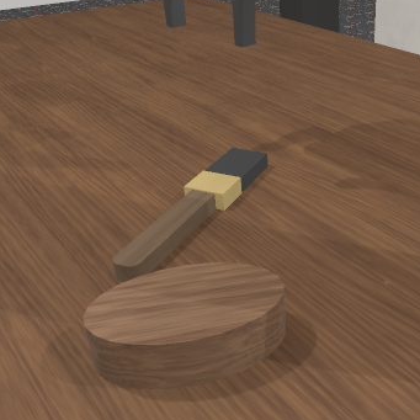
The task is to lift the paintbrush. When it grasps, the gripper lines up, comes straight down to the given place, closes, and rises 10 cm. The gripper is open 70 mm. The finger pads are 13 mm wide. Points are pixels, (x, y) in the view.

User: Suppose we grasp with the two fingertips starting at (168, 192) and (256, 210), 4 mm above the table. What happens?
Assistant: It's held firmly, and lifts cleanly.
